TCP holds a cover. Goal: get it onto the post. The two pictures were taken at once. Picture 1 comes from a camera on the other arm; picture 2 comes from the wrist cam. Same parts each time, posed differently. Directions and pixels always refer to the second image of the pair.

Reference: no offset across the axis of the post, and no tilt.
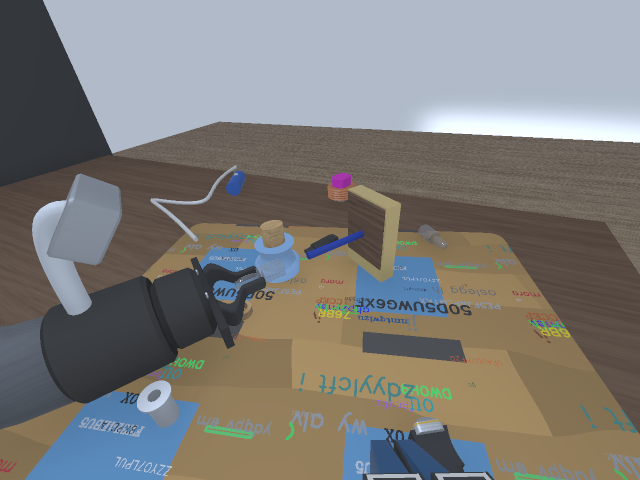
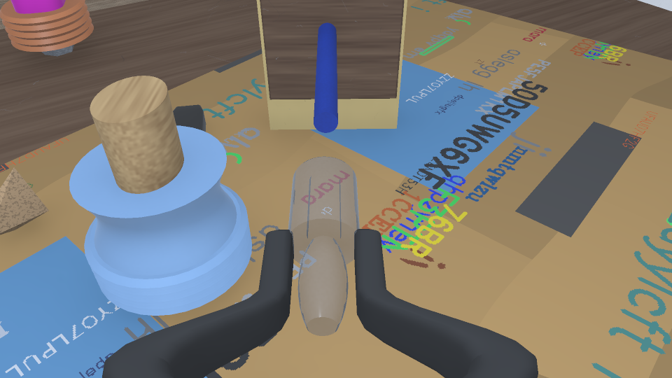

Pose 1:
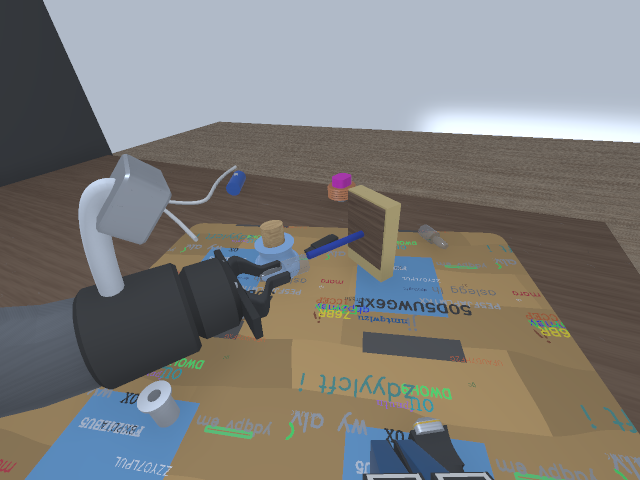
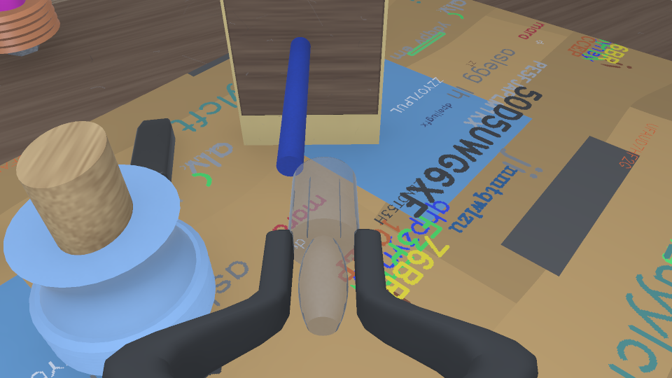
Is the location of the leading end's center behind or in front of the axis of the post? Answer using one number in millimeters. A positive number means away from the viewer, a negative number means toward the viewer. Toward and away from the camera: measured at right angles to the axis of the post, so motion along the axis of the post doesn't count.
-2.7
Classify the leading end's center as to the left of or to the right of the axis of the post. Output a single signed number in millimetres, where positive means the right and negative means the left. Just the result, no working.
+9.6
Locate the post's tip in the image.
(289, 166)
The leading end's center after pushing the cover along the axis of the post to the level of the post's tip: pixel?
(324, 161)
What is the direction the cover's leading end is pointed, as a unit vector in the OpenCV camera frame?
[-0.01, -0.64, 0.77]

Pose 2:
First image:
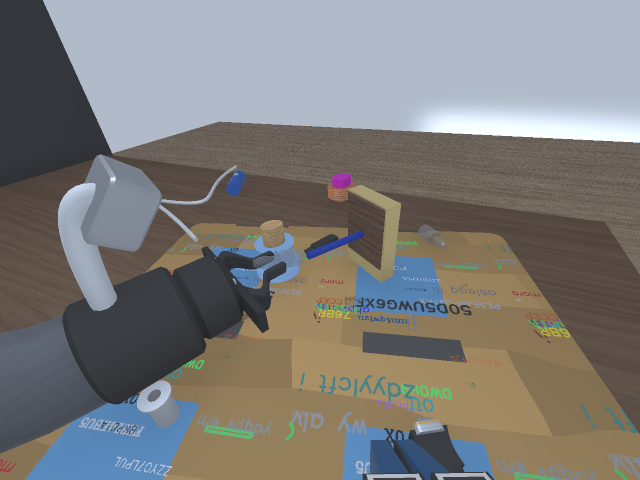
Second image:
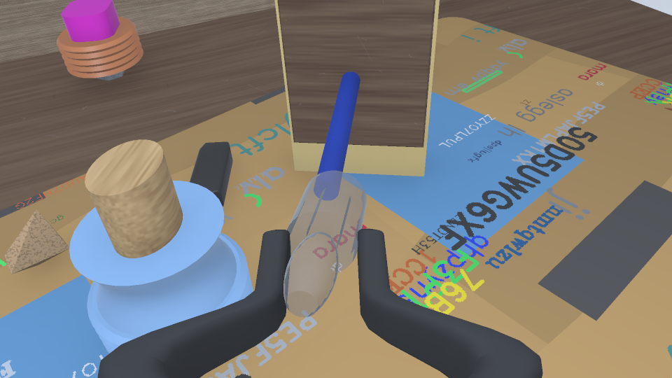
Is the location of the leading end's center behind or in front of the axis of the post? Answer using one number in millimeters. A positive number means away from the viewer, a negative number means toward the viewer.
-8.3
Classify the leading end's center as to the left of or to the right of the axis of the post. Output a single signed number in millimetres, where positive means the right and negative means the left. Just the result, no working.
+3.1
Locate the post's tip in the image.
(326, 191)
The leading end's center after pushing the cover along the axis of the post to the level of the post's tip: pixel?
(340, 172)
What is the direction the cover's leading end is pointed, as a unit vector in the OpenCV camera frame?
[0.14, -0.43, 0.89]

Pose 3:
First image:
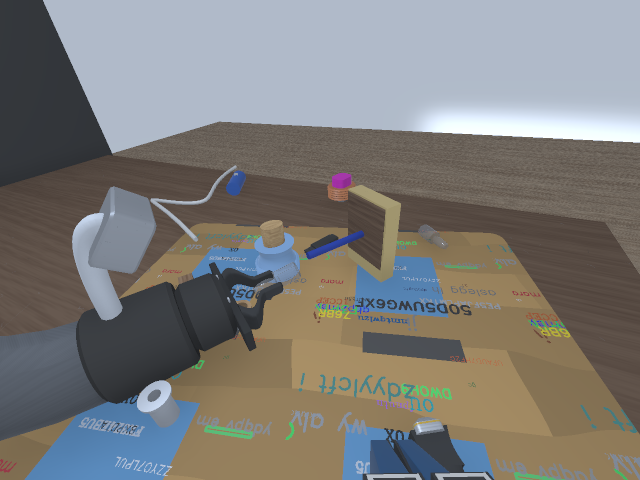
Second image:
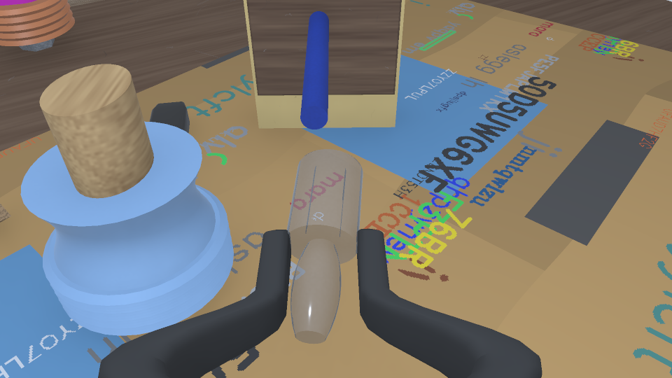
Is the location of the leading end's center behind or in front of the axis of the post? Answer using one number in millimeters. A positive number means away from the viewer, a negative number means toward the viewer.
+6.4
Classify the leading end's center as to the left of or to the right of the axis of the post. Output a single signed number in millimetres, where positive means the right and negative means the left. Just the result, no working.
+4.7
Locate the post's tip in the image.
(314, 117)
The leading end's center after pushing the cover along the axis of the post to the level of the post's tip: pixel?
(330, 137)
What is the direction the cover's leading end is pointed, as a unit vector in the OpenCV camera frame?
[0.08, -0.77, 0.64]

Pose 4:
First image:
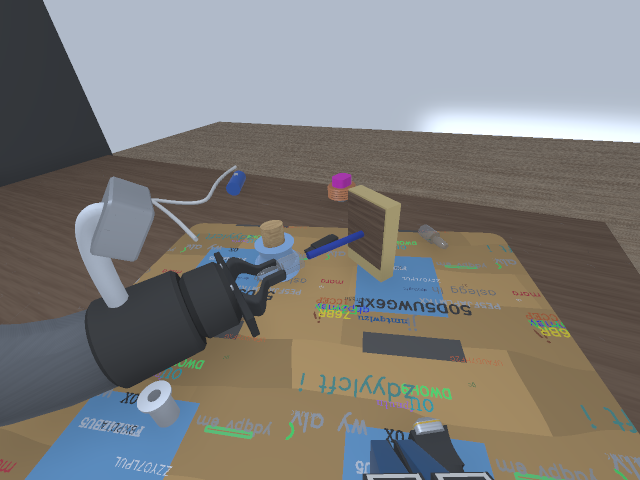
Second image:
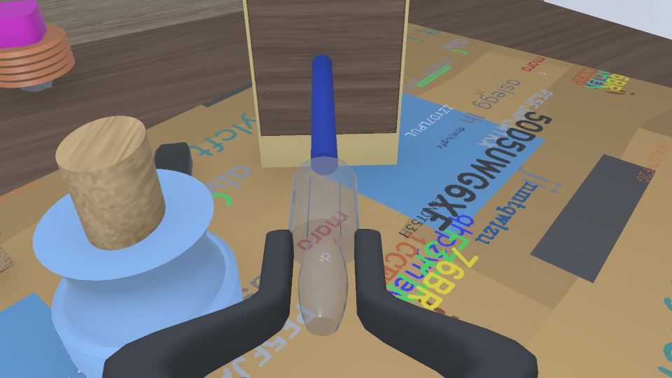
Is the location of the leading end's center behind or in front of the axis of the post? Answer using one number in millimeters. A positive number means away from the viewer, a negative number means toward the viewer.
+0.1
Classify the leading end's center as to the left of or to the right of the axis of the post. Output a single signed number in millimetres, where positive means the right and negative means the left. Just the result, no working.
0.0
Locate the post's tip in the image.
(324, 164)
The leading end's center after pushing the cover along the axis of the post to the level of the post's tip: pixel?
(324, 164)
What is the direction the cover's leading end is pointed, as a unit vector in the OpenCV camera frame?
[-0.01, -0.64, 0.77]

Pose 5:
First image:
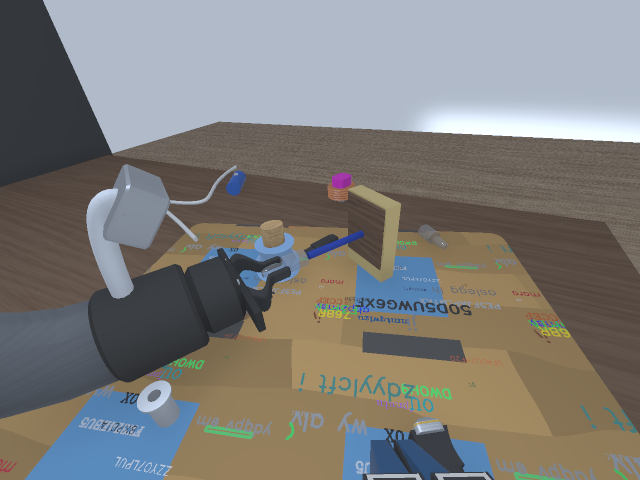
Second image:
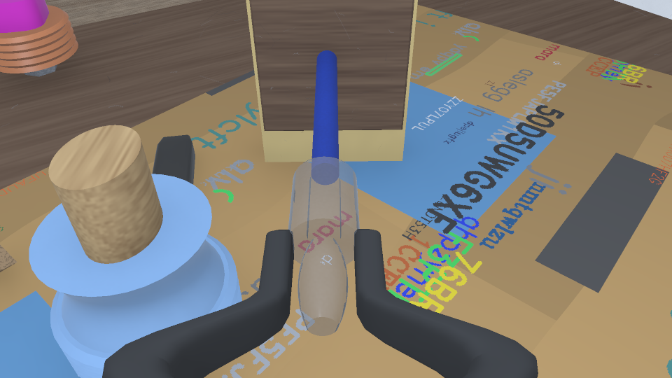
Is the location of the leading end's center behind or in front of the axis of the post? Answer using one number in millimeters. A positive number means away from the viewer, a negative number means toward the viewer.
-0.3
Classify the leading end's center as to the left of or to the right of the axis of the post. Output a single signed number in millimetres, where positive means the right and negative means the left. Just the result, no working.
0.0
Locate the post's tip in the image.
(325, 174)
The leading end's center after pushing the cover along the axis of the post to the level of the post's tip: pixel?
(325, 173)
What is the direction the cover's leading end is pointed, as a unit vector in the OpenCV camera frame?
[0.00, -0.64, 0.77]
